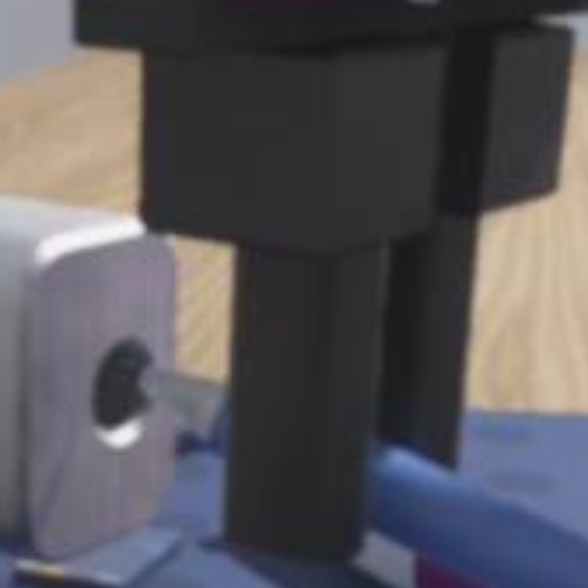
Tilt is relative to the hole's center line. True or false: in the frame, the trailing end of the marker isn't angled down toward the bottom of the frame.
False
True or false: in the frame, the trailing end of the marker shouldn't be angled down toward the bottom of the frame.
True
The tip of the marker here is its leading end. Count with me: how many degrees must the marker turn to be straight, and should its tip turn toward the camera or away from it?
7 degrees, away from the camera.
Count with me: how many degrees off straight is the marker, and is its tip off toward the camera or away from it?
7 degrees, toward the camera.
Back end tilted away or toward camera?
away
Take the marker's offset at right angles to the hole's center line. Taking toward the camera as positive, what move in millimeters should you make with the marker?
-6 mm
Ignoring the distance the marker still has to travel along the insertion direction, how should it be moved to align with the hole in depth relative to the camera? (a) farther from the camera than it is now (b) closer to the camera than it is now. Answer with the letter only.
a
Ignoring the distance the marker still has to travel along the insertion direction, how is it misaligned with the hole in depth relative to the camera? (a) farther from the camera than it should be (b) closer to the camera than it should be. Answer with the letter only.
b
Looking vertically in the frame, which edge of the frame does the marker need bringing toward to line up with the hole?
The bottom edge
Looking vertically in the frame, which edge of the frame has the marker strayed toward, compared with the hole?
The top edge
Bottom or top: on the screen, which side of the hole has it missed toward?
top
